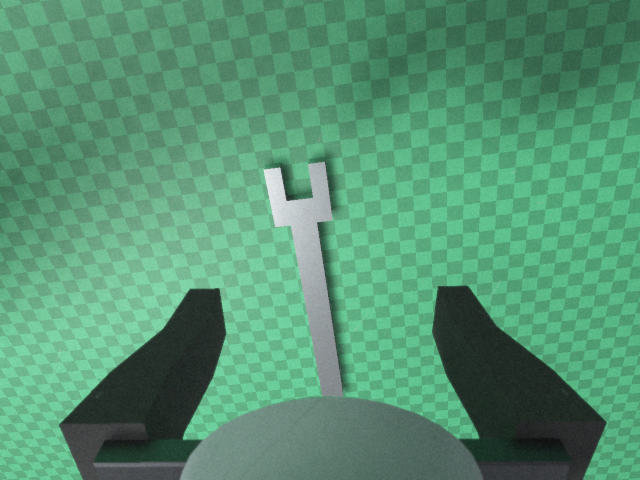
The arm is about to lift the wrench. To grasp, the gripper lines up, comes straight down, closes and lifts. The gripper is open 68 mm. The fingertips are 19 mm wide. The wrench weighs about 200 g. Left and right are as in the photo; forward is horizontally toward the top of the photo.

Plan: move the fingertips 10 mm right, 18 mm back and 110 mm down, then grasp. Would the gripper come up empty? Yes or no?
Yes

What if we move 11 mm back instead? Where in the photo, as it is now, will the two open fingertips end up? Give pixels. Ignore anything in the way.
(226, 339) and (430, 337)

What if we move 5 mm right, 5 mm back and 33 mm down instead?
(254, 271) and (427, 270)

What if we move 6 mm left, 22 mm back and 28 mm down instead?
(229, 313) and (398, 311)

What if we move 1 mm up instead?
(222, 313) and (435, 311)

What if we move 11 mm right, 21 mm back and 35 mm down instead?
(272, 300) and (436, 298)

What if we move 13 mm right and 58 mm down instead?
(280, 231) and (434, 229)

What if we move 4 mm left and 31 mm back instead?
(220, 381) and (412, 379)
